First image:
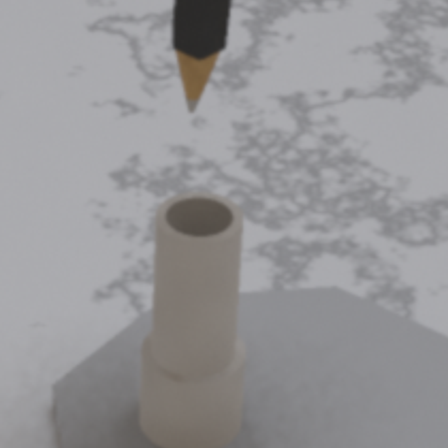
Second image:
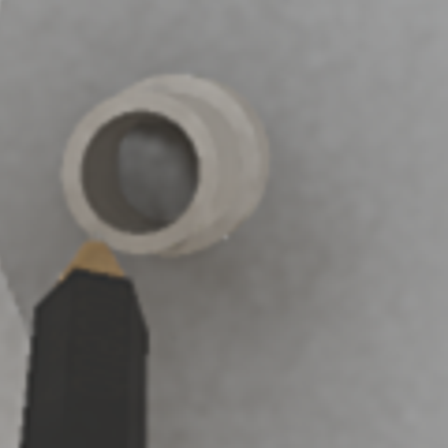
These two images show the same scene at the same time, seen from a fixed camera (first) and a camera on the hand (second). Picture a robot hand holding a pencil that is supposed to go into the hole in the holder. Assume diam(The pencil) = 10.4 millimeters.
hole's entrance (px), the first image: (199, 216)
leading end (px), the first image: (191, 111)
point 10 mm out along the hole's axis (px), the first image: (201, 171)
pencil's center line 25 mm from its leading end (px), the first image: (200, 16)
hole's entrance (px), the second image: (139, 173)
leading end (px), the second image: (95, 236)
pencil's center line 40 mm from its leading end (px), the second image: (85, 417)
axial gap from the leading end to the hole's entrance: 25.8 mm
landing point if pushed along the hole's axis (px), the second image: (128, 224)
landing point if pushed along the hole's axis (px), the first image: (186, 231)

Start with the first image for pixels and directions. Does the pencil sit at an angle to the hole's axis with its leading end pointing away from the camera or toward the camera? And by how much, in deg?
away, 19.3°

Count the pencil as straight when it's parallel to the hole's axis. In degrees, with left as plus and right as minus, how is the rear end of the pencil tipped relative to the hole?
-2.2°

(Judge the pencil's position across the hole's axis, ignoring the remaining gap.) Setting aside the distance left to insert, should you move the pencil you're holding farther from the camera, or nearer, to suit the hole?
Farther

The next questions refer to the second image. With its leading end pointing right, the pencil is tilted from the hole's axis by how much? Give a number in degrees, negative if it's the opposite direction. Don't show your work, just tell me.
-6.4

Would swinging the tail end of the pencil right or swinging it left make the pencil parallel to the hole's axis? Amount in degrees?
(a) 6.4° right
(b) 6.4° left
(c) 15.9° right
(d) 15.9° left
b
